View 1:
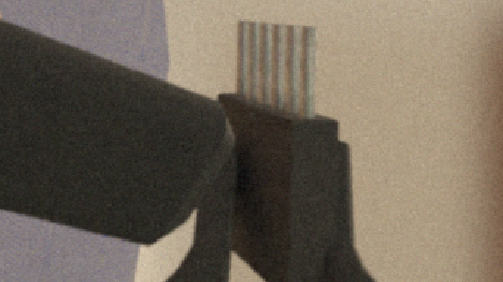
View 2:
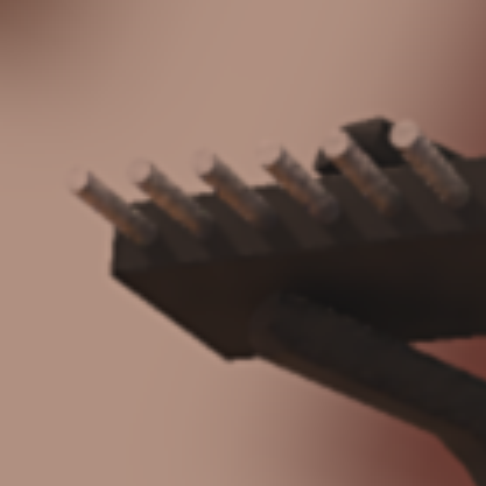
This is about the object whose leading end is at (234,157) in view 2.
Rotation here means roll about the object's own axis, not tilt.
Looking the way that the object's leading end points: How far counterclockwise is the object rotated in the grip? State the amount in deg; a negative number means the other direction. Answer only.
-21
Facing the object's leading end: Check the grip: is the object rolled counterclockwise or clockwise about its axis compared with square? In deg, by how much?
Counterclockwise, 21°
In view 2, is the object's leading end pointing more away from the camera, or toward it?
Toward
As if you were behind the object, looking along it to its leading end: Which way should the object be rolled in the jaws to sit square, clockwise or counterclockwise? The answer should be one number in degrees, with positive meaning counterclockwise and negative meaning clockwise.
21
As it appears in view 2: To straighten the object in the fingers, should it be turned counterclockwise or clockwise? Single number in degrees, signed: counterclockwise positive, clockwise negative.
-21
